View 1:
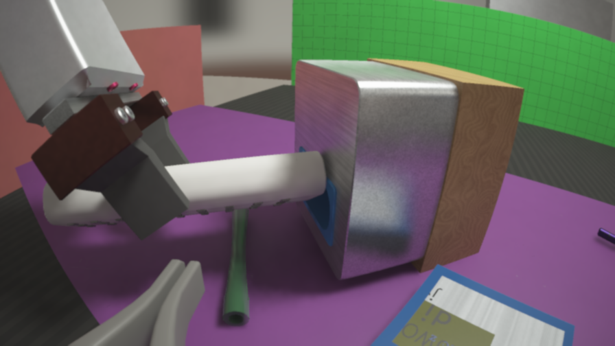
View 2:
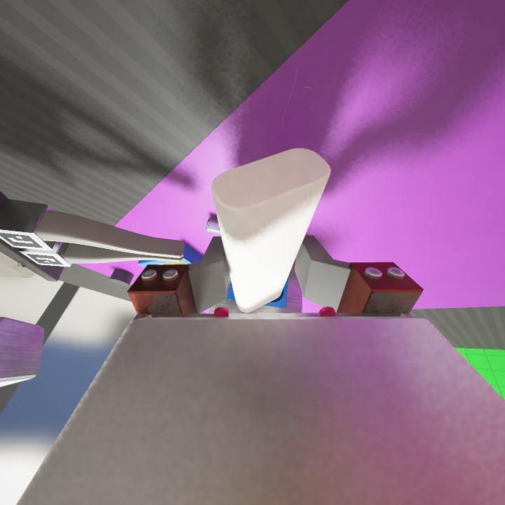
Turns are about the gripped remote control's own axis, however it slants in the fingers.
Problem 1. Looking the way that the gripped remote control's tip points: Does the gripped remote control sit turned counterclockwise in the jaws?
yes

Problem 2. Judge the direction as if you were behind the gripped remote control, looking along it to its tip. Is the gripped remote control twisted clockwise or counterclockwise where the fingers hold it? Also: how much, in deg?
26 degrees counterclockwise

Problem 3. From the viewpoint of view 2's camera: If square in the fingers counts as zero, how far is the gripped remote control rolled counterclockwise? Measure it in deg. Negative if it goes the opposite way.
+26
